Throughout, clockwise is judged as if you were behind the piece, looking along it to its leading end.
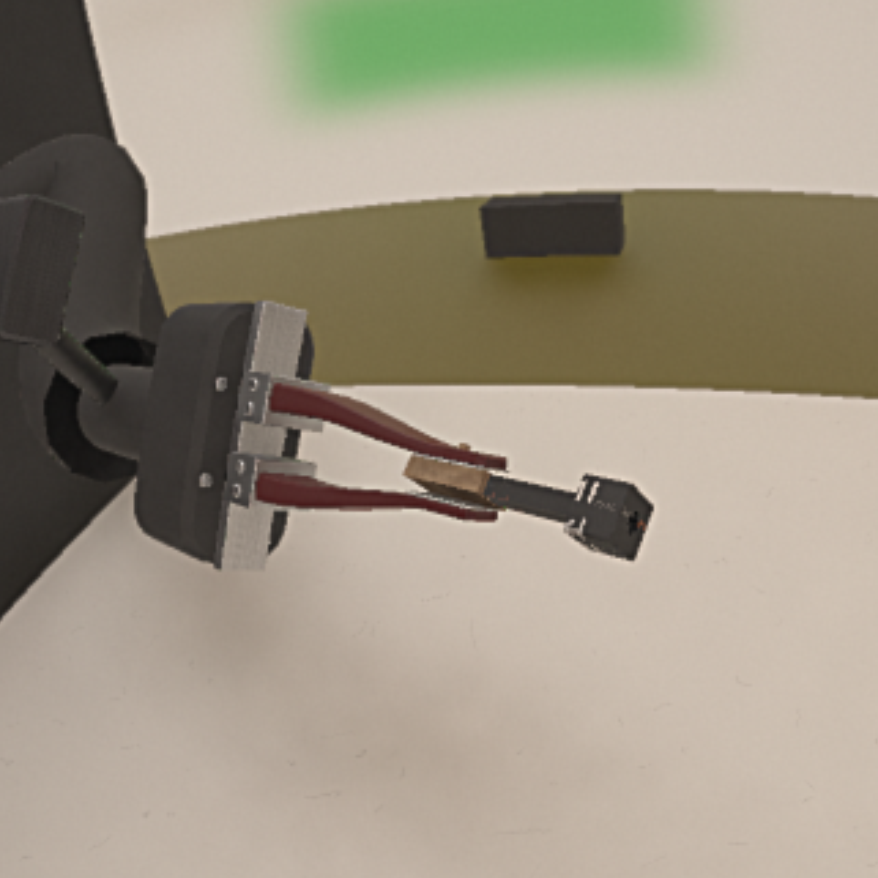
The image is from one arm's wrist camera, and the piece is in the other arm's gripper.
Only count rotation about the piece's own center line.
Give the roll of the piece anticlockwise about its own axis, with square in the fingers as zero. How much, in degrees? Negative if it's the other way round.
19

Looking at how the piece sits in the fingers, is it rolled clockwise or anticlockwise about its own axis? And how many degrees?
19° anticlockwise
